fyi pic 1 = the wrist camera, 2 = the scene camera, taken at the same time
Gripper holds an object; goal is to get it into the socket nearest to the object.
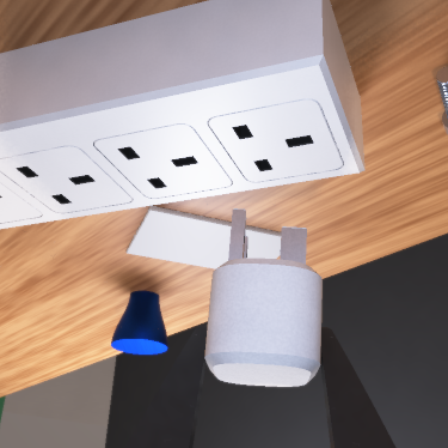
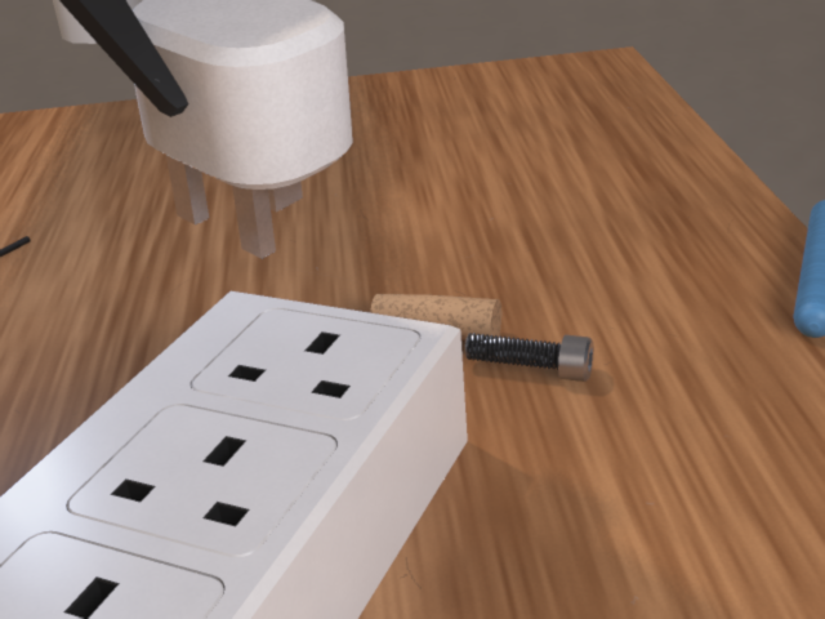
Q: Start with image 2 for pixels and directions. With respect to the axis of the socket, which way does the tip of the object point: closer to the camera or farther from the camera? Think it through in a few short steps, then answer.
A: Tip at [258, 217]
30 mm back along its center line: [241, 90]
If it were straight, that would be at [237, 86]
The difference has a component of 4.2 px closer to the camera
At about 1.5 px/mm, that's 4.2 / 1.5 = 2.8 mm
Its tail end leans asin(2.8 / 30) = 5° that way, so its tip points farther from the camera
Final answer: farther
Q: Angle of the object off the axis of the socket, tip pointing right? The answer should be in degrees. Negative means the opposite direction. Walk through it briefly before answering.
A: Tip at [258, 217]
30 mm back along its center line: [241, 90]
If it were straight, that would be at [237, 86]
The difference has a component of 3.1 px right
At about 4.89 px/mm, that's 3.1 / 4.89 = 0.6 mm
Its tail end leans asin(0.6 / 30) = 1° that way, so its tip points left
Final answer: -1
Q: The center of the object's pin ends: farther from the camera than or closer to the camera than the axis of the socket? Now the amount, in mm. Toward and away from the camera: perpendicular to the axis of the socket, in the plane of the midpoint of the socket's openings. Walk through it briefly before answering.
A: Image 2: tip at [258, 217], socket at [307, 359]
Image 1: tip at [270, 227], socket at [278, 145]
Let g be the gap along the axis, d the offset away from image 2's camera, and s the offset to the right in image 2
s ≈ -6.1 mm
In image 2 it looks 32.6 mm out along the axis: 0.85 g + 0.53 d + 0.01 s = 32.6
In image 1 it looks 26.0 mm out along the axis: 0.83 g - 0.44 d + 0.35 s = 26.0
Solving: g = 36.0 mm, d = 3.9 mm
Final answer: 3.9 mm farther
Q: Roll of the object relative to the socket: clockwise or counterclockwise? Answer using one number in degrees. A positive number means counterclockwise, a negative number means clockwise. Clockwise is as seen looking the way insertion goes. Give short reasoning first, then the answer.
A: Across its tip, its midline runs from [218, 238] to [296, 197]
Matched to the socket, that would run from [231, 243] to [283, 193]
So it's rolled about 19° clockwise
Final answer: -19
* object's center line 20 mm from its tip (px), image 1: [267, 288]
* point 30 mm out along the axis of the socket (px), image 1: [278, 220]
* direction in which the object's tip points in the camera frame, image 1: [0.06, -0.93, 0.37]
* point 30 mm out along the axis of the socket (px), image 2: [291, 245]
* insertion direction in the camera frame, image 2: [0.08, 0.87, 0.49]
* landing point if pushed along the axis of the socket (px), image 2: [280, 355]
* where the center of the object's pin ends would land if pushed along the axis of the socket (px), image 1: [272, 133]
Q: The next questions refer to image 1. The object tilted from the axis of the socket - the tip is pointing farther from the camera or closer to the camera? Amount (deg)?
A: 5 degrees closer
